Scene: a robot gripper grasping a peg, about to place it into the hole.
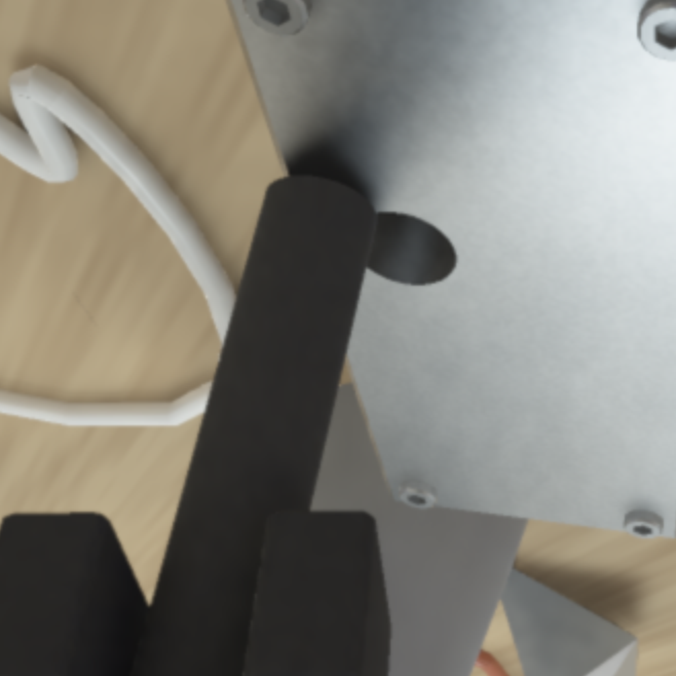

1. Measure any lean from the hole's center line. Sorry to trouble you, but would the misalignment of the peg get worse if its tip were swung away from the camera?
No
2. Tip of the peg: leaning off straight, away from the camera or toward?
Toward
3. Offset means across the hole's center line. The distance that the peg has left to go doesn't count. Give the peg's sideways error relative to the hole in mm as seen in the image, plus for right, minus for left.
-9 mm
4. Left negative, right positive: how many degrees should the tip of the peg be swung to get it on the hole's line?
5°
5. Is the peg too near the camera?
Yes
